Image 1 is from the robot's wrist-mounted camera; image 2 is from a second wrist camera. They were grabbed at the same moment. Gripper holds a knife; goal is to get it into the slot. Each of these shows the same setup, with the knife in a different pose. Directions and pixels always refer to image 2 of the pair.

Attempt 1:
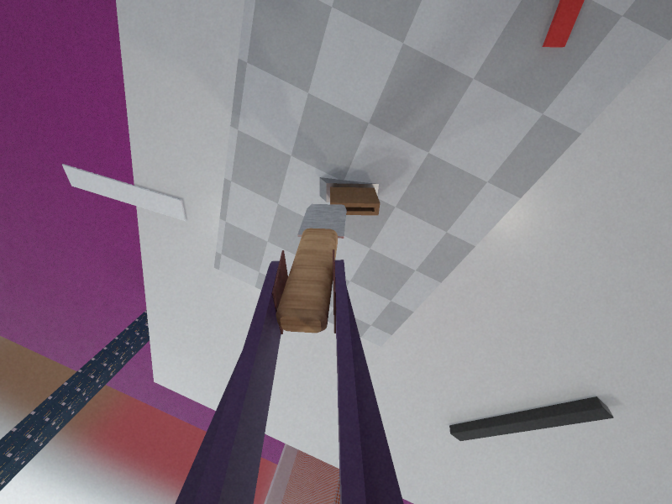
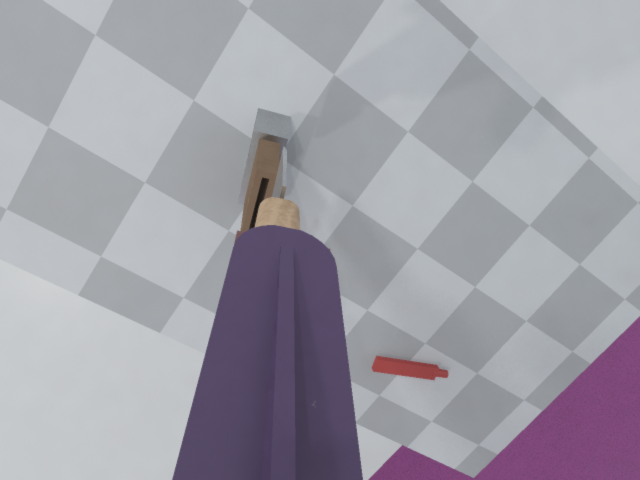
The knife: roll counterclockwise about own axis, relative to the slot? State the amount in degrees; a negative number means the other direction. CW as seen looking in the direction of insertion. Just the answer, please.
2
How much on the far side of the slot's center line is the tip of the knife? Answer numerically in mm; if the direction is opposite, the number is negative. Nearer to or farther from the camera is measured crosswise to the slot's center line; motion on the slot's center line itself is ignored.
-17.2
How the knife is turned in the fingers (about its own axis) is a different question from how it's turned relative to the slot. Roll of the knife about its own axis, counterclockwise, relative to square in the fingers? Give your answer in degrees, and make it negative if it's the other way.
0
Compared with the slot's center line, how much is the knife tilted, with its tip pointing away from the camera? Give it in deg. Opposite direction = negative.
6
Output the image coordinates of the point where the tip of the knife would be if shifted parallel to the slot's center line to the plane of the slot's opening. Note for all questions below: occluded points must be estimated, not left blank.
(278, 169)
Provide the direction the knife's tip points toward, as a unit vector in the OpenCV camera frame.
[-0.06, -0.53, 0.84]
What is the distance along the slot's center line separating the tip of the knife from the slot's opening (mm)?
2.1

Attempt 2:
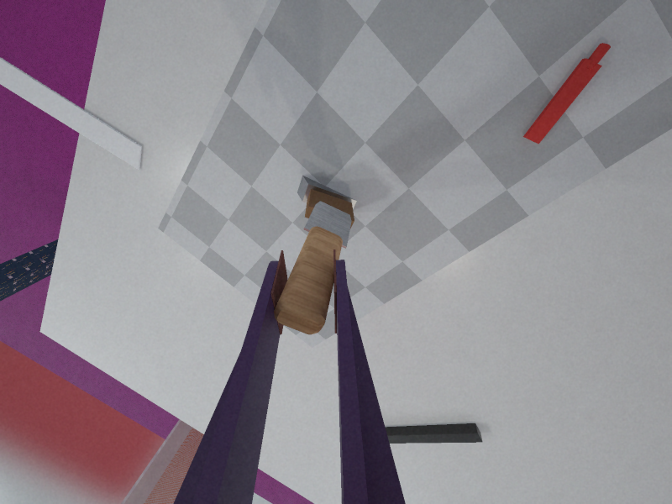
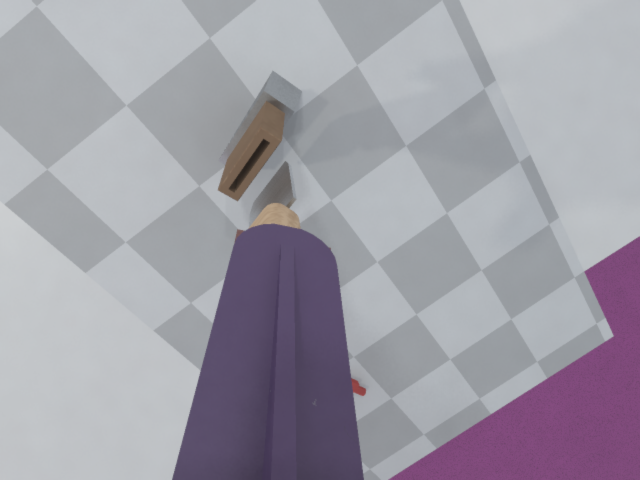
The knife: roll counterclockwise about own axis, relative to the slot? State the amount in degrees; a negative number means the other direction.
-3
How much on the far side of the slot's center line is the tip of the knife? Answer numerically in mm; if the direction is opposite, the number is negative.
3.9
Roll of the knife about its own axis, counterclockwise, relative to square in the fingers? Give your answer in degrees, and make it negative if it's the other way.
-24
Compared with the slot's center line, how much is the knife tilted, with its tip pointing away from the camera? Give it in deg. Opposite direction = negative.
9
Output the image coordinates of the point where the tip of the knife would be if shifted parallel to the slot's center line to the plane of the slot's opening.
(270, 180)
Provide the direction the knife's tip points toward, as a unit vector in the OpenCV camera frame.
[-0.11, -0.49, 0.87]
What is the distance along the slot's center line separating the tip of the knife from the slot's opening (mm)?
1.9

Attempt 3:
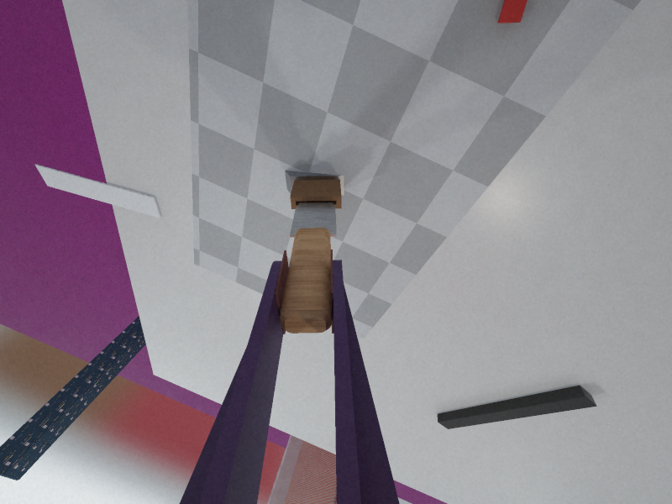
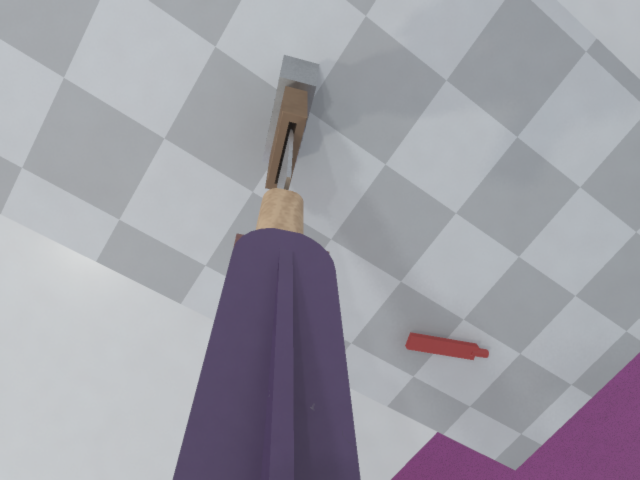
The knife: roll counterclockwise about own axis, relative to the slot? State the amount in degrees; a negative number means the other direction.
0
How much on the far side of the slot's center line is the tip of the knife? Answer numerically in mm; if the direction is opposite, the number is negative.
0.0
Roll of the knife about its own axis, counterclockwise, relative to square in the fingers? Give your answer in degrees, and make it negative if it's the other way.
0
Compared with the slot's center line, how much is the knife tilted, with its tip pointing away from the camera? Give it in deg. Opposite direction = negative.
0
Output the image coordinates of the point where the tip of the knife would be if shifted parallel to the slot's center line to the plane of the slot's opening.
(285, 154)
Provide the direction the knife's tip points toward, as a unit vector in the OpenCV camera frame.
[-0.02, -0.61, 0.79]
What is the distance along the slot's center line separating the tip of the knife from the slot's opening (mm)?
0.5
